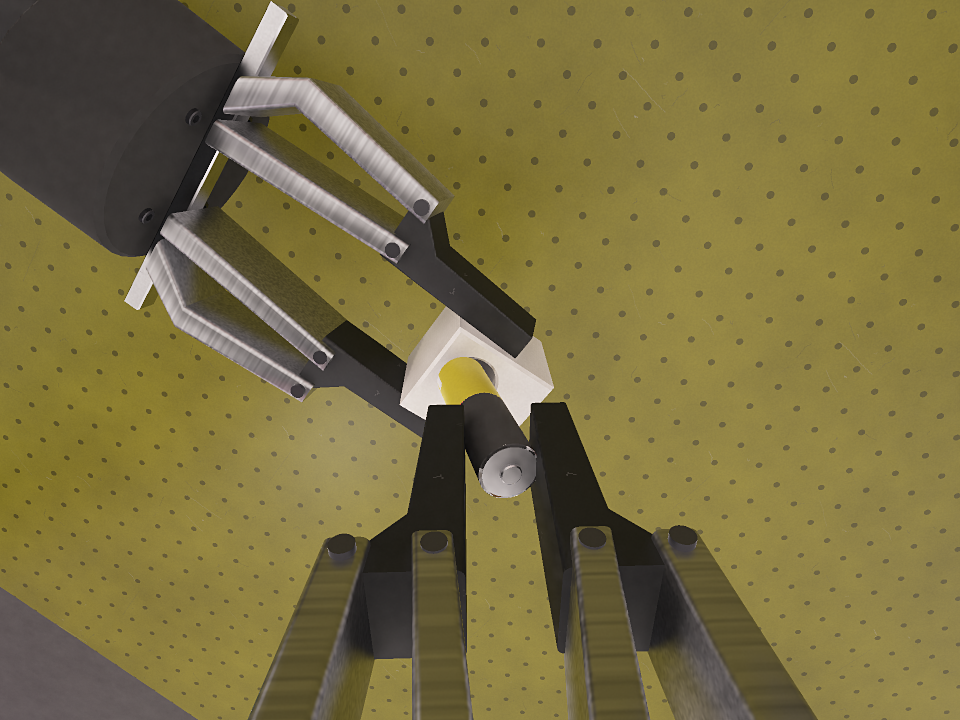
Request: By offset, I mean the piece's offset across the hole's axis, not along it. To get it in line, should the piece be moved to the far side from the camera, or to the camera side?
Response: To the far side from the camera, 2.3 mm.
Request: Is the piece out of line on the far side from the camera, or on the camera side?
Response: On the camera side, 2.3 mm.
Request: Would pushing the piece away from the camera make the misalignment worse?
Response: No
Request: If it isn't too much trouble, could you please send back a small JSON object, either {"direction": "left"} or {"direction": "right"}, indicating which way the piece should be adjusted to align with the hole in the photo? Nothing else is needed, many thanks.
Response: {"direction": "right"}
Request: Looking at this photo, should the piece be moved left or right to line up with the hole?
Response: It should be moved right.
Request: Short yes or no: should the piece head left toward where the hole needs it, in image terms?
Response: No
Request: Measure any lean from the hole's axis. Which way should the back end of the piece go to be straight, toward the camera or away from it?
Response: Away from the camera, by 3°.
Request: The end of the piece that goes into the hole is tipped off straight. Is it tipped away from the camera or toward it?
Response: away
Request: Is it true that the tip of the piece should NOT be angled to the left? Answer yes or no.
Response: yes
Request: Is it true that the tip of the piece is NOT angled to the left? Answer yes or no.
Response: no
